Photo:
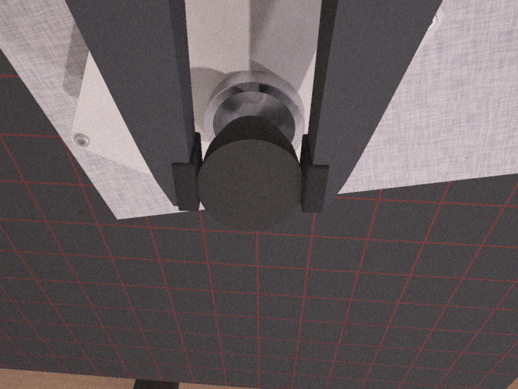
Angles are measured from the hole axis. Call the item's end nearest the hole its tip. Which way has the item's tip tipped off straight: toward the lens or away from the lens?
Away from the lens, by 11°.

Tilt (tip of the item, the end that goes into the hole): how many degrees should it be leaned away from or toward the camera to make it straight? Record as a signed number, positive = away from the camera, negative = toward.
-11°

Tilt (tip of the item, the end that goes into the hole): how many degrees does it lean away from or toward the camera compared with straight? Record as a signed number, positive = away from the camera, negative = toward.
11°

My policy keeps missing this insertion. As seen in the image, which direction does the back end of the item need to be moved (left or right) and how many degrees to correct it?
Left, 4 degrees

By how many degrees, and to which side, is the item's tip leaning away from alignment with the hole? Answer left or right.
4 degrees, left
